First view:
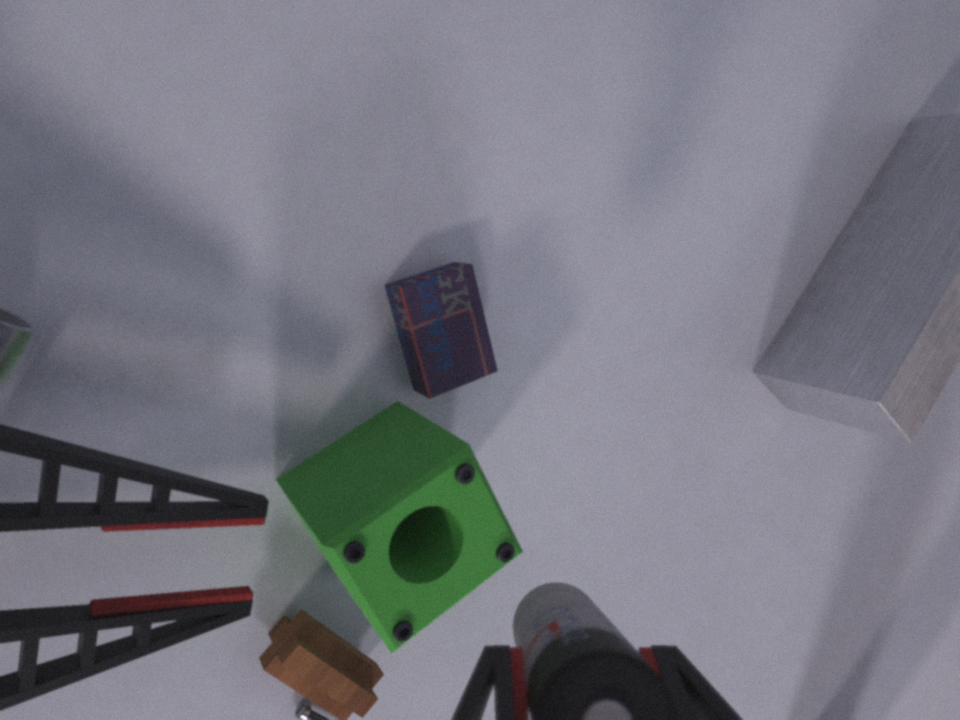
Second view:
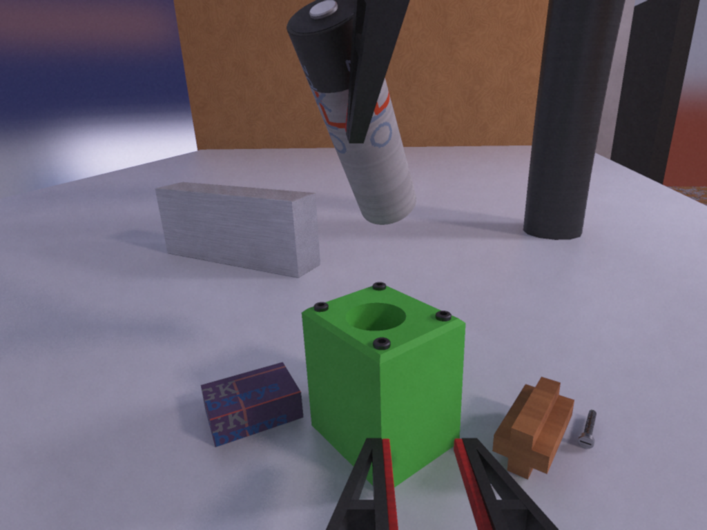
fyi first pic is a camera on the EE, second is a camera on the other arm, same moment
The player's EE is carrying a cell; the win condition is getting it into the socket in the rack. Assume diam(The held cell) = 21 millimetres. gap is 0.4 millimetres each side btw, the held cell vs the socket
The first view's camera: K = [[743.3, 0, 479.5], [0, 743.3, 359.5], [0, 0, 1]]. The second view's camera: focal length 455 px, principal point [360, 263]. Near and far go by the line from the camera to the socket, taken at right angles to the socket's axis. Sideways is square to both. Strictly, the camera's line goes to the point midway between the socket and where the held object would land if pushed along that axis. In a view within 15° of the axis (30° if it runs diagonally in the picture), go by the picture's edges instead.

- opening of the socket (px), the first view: [427, 545]
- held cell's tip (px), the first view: [556, 627]
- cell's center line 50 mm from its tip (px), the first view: [586, 687]
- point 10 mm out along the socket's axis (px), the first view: [442, 560]
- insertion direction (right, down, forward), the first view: [-0.46, -0.17, 0.87]
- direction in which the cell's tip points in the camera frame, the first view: [0.00, 0.15, 0.99]
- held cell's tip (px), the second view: [388, 204]
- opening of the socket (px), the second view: [375, 315]
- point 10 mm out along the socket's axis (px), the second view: [375, 290]
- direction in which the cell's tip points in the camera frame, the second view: [0.28, 0.60, 0.75]
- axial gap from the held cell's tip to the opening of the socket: 36 mm
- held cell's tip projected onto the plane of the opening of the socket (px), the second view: [389, 293]
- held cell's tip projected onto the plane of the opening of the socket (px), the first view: [485, 565]

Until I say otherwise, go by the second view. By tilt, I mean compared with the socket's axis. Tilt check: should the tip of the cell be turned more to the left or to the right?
left

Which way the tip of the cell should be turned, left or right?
It should be turned to the left.

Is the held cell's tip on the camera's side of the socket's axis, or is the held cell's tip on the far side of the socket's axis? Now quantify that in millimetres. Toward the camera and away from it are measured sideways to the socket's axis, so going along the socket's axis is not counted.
far side, 19 mm

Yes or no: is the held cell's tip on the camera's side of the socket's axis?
no

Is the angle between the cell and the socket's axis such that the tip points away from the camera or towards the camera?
away

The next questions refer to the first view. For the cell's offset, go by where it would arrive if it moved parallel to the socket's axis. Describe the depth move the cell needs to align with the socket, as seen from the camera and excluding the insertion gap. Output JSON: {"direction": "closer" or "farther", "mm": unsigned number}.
{"direction": "closer", "mm": 19}
